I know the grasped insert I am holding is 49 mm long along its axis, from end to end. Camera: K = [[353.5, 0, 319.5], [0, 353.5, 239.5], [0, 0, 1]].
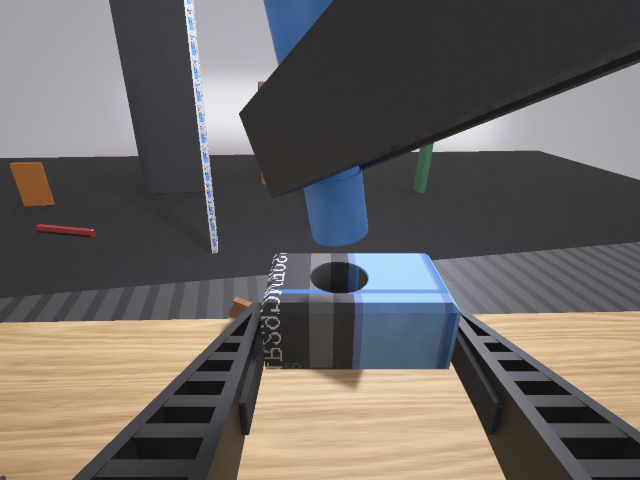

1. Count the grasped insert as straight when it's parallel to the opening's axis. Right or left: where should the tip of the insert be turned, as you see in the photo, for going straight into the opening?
left

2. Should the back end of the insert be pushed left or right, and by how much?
Right, 9°
